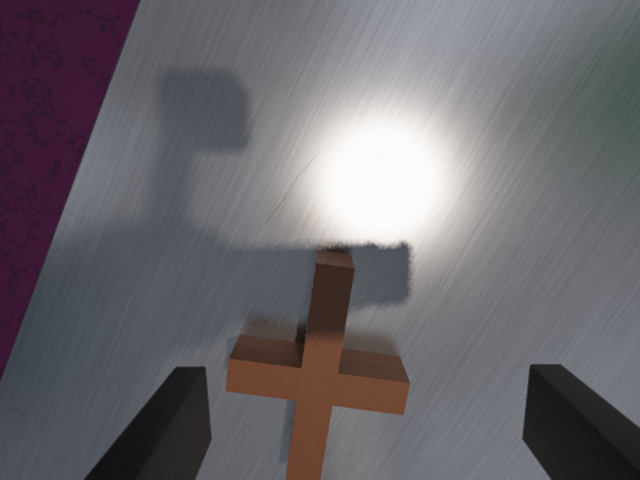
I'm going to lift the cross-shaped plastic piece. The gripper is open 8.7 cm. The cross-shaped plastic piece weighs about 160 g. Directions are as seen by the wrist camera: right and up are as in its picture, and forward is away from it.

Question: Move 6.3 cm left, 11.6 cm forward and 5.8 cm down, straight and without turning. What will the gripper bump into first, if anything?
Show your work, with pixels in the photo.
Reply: Path of the gripper's tip: [366, 403] to [232, 417]
Height above the table: 14.9 cm to 4.8 cm
Nothing is in the way.
Answer: Nothing

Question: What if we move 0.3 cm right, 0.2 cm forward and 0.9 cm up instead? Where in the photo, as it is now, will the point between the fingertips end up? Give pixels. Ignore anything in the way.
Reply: [377, 367]

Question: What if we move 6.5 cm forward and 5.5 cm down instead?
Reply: [348, 464]

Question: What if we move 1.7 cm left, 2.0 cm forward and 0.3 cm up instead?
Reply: [306, 368]

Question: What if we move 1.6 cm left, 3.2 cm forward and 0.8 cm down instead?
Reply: [309, 387]

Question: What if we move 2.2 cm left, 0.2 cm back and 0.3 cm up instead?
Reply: [284, 397]

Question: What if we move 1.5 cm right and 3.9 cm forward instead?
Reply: [393, 359]
